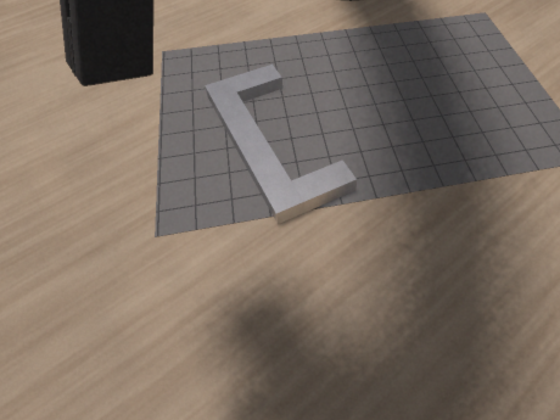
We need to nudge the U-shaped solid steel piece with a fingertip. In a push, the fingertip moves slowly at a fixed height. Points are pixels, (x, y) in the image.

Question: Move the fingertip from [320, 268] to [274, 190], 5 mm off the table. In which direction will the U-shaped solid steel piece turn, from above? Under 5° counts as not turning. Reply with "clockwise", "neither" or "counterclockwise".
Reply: neither
